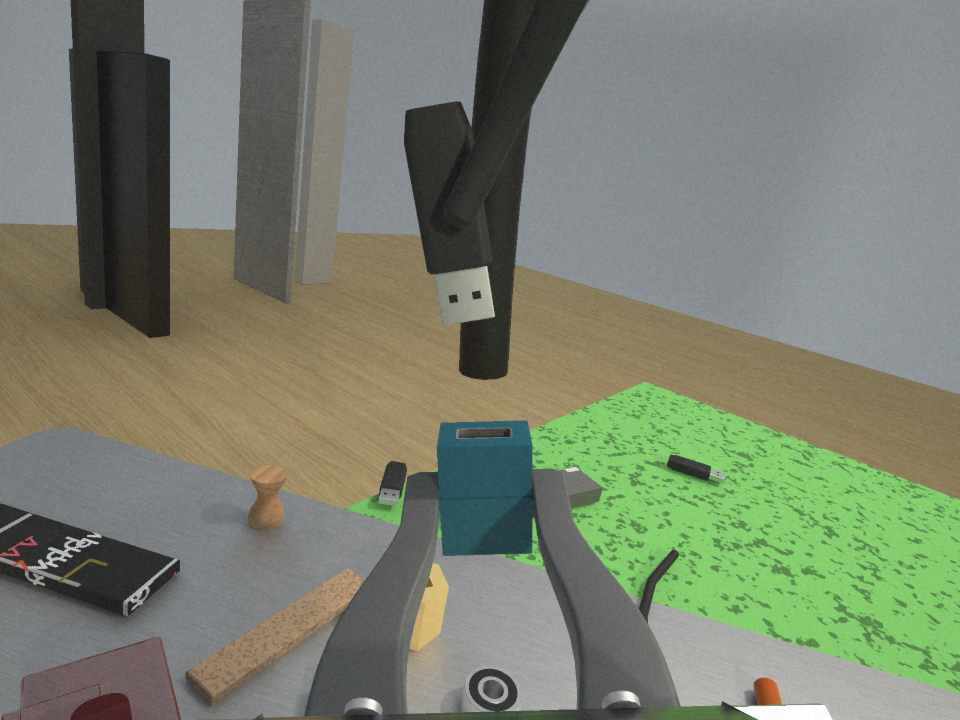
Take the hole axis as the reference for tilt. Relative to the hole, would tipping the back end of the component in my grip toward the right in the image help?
Yes

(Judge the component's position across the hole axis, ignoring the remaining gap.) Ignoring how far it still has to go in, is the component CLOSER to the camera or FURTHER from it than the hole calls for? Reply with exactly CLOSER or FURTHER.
FURTHER

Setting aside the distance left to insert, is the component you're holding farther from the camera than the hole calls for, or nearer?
Farther

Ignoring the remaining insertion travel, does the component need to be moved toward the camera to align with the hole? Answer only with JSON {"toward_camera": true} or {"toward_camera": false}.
{"toward_camera": true}

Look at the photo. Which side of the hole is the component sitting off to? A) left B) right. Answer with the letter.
A

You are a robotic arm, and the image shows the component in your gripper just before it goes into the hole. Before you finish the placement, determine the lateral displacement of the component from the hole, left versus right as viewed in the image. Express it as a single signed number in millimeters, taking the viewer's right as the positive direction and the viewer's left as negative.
-3 mm

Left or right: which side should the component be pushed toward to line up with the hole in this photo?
right

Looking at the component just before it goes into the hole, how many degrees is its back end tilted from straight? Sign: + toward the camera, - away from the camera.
-2°

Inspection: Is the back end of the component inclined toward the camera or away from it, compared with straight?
The back end is inclined 2° away from the camera.

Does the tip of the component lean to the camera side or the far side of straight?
It leans to the camera side, by 2°.
